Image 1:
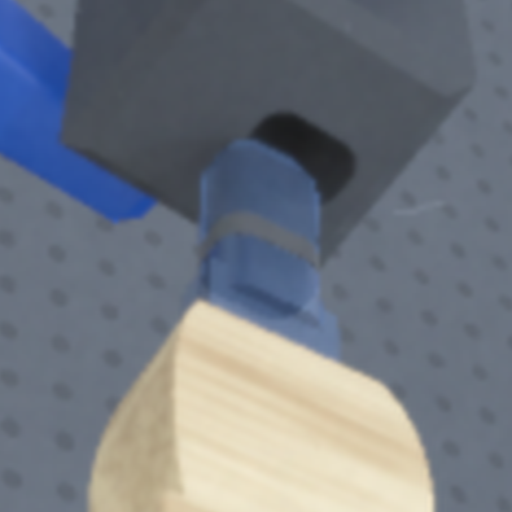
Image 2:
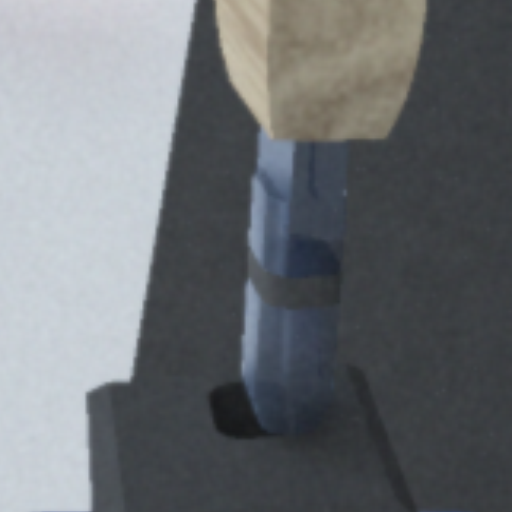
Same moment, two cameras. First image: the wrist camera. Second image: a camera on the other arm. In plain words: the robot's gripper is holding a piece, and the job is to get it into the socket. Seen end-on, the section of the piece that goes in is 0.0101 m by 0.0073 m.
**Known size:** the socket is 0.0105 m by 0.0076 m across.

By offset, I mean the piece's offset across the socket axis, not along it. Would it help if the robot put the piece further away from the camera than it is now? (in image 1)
No
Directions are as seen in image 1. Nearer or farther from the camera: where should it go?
nearer
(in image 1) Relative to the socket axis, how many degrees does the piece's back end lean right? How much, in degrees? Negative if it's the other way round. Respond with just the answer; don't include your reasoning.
0
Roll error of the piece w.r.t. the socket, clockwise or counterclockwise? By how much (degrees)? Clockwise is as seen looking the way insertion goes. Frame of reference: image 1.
Counterclockwise, 4 degrees
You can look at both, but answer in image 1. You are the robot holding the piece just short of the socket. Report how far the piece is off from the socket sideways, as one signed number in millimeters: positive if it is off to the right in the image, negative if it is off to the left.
-3.7 mm
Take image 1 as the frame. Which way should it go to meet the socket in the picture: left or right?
Right
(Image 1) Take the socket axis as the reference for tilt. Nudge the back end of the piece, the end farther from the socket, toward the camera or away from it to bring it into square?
Toward the camera
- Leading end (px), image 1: (258, 168)
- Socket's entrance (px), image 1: (298, 159)
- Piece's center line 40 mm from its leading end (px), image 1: (260, 467)
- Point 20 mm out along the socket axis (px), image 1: (302, 277)
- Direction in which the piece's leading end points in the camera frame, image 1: [0.00, -0.53, 0.85]
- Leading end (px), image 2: (284, 416)
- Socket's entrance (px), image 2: (251, 408)
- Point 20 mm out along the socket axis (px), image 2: (248, 213)
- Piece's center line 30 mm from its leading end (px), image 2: (304, 107)
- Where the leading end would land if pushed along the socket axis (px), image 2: (284, 421)
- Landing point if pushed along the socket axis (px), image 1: (258, 166)
